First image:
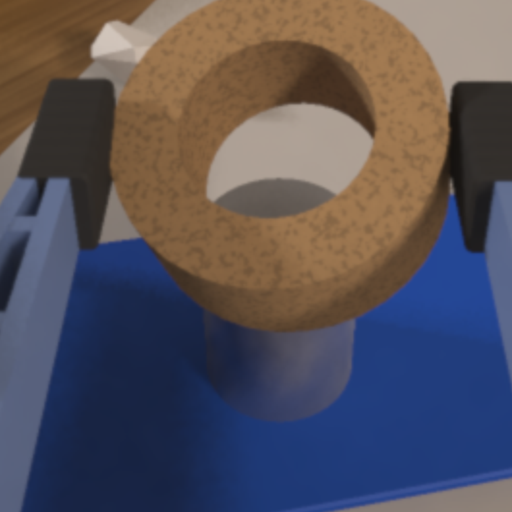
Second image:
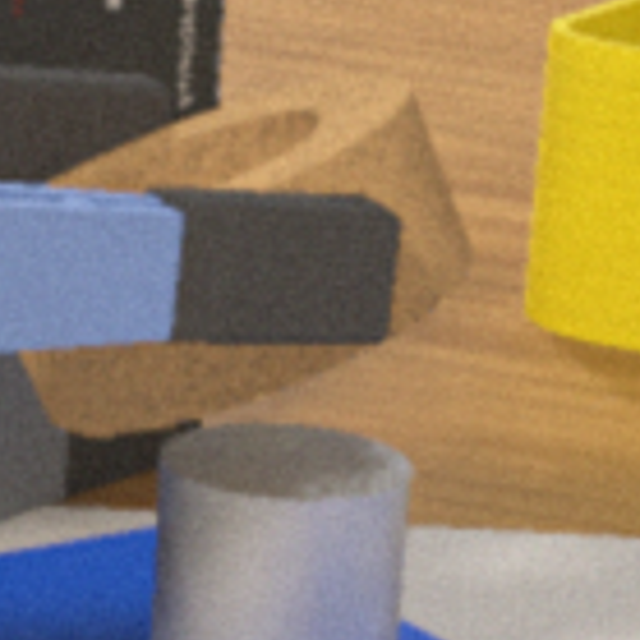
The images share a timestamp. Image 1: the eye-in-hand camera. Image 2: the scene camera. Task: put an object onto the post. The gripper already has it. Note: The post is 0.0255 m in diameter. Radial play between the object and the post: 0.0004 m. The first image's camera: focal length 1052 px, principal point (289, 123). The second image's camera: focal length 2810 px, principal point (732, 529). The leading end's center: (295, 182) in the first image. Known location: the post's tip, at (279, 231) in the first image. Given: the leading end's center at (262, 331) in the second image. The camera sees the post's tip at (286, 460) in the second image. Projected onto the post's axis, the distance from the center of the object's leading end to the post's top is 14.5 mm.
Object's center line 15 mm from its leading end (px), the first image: (279, 135)
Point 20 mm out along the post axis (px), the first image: (280, 133)
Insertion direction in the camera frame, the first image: [-0.01, 0.78, 0.62]
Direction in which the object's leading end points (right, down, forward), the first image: [0.15, 0.47, 0.87]
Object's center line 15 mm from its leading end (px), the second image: (204, 192)
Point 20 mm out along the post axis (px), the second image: (298, 270)
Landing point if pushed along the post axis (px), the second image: (253, 469)
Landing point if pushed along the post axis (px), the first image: (293, 252)

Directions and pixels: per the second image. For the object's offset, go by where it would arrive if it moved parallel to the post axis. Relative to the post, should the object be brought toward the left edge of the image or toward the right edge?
It should be brought toward the right edge.

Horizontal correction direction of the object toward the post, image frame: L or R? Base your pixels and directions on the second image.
R

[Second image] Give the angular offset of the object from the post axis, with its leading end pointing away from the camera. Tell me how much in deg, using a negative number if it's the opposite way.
1

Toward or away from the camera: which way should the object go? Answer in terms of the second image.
Away from the camera

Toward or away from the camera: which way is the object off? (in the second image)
Toward the camera
